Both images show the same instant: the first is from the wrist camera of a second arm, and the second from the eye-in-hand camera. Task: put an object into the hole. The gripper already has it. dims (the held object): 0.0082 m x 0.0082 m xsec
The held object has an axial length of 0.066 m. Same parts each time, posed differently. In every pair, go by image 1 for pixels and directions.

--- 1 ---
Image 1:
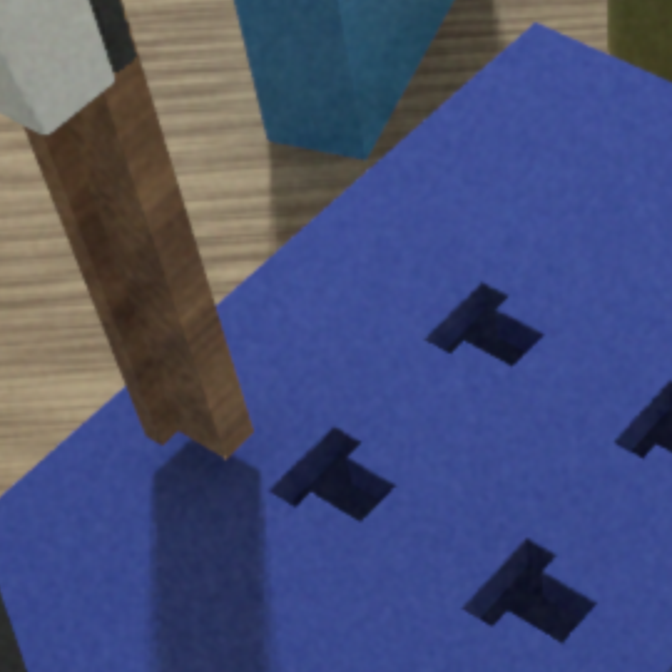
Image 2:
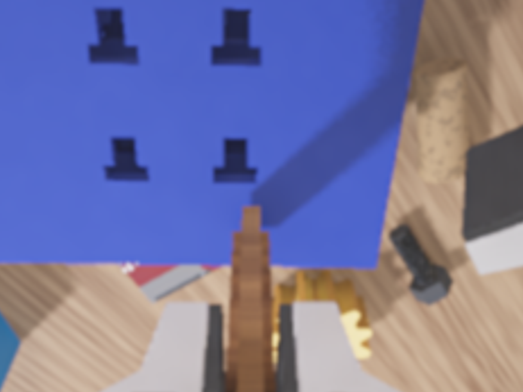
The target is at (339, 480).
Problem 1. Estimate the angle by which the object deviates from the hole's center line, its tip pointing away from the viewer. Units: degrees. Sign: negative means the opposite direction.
0
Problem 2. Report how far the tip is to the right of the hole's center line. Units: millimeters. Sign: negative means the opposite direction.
-10.3
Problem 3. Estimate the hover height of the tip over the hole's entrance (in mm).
2.2 mm

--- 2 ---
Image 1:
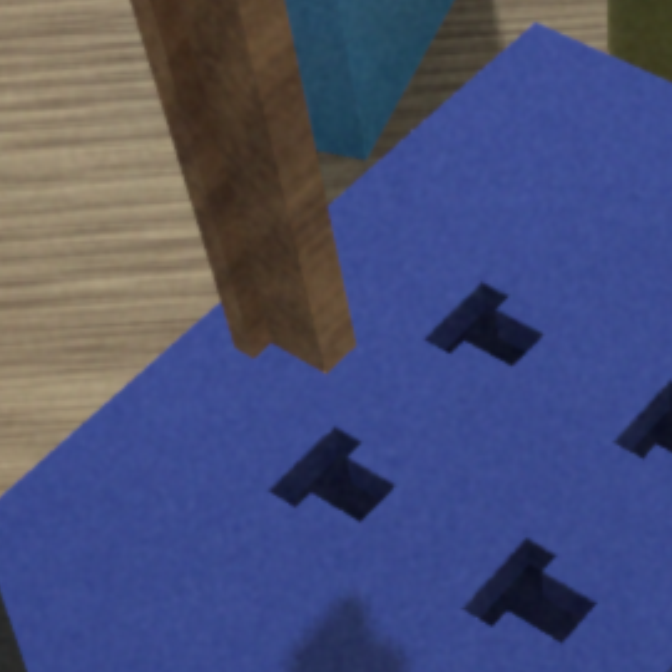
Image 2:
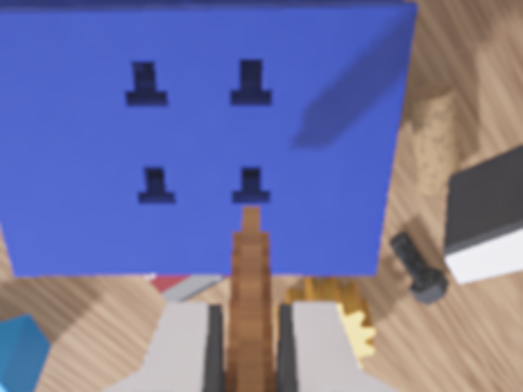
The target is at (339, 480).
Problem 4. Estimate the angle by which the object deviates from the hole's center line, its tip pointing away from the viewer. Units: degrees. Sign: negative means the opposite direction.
0
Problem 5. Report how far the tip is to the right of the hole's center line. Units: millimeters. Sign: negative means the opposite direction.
0.0
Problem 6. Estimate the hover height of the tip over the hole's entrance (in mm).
18.5 mm

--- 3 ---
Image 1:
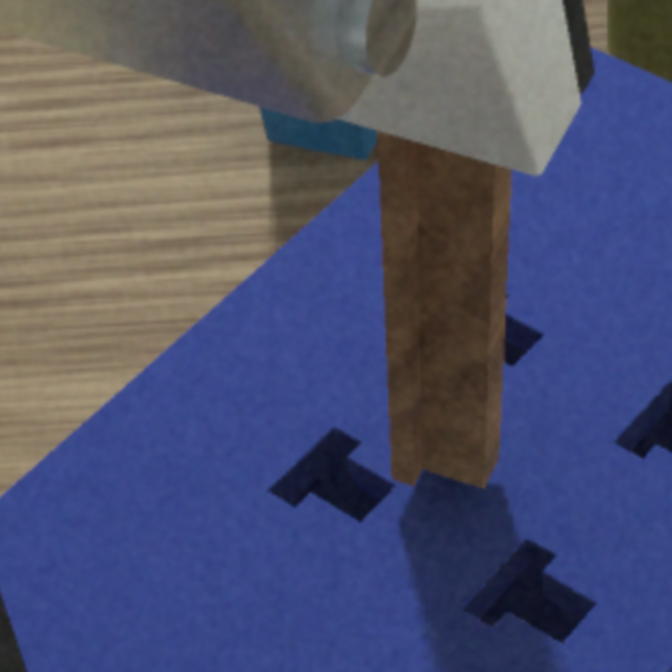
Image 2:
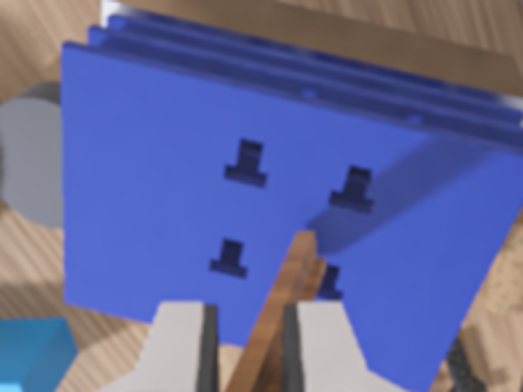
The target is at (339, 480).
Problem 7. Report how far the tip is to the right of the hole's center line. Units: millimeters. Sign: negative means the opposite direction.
10.4
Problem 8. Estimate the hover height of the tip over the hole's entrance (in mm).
1.9 mm
